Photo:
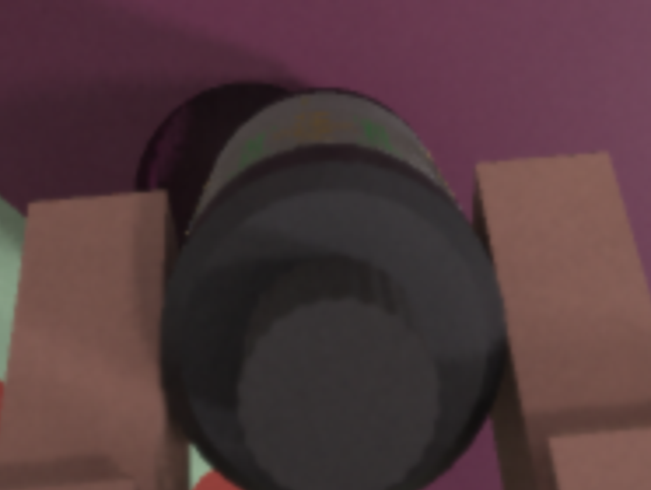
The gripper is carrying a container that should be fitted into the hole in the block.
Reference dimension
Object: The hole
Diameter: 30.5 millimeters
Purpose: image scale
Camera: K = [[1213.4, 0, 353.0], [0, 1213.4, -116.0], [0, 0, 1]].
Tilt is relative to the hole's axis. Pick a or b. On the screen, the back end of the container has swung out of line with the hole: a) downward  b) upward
a
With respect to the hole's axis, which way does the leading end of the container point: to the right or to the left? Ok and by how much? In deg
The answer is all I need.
left, 1 degree
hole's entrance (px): (246, 195)
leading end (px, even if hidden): (323, 198)
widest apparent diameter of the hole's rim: 230 px
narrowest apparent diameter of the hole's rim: 223 px
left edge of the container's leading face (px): (225, 199)
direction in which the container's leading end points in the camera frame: [-0.04, 0.05, 1.00]
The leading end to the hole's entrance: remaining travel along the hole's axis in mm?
Can't tell exactly when looking along the axis: roughly 1 to 19 mm. A look from the side would settle it.
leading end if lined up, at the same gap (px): (242, 204)
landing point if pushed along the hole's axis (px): (323, 190)
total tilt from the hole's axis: 4 degrees
